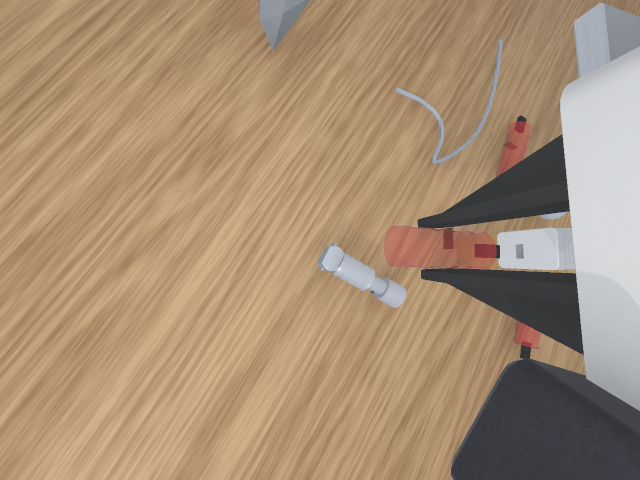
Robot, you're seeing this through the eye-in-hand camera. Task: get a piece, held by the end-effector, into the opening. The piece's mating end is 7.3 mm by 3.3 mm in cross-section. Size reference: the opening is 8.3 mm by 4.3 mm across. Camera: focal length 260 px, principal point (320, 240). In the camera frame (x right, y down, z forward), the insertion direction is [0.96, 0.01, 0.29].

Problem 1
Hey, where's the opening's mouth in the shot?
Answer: (519, 251)
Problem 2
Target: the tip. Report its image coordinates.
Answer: (497, 251)
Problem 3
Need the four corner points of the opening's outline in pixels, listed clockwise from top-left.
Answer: (515, 244), (522, 244), (523, 258), (516, 258)
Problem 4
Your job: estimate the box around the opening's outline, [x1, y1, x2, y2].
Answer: [515, 244, 523, 258]
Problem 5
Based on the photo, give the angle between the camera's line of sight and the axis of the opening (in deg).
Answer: 35
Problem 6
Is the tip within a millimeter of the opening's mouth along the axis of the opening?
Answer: no
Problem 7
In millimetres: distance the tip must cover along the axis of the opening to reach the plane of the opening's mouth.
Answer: 21.1 mm
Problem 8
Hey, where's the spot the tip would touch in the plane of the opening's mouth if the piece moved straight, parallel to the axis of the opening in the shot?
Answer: (524, 251)
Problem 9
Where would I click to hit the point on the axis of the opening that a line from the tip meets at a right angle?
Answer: (492, 251)
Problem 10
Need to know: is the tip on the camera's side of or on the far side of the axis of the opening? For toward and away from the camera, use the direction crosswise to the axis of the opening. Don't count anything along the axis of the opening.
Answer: camera's side
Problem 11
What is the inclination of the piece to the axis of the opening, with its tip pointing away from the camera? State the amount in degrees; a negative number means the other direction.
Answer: 0
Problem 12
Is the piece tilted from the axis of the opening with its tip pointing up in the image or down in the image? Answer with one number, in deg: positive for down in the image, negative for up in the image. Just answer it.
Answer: 3
